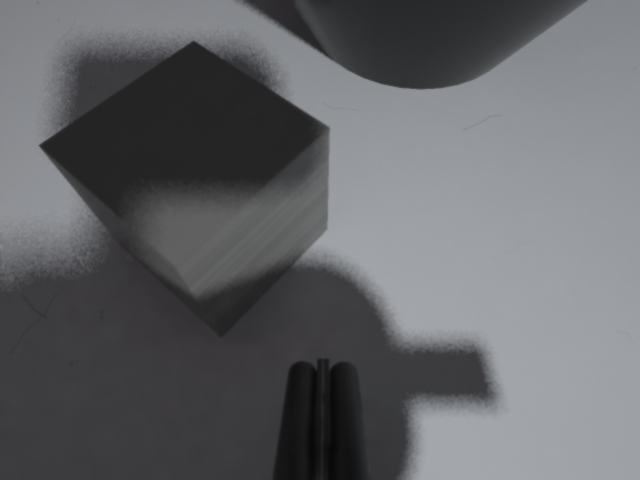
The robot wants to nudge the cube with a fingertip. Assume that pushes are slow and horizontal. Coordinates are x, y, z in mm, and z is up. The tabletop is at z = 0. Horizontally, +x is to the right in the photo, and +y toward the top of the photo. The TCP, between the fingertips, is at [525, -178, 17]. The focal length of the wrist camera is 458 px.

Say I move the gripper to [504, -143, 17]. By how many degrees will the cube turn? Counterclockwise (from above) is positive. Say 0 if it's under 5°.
0

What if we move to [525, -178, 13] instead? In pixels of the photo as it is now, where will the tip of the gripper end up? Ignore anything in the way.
[322, 380]
